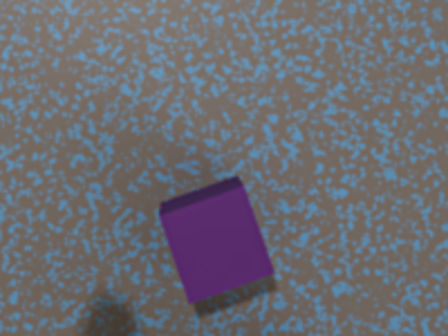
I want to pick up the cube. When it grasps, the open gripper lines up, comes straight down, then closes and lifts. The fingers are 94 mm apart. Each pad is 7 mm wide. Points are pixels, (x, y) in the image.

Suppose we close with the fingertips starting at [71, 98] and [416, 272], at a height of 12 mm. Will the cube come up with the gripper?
No
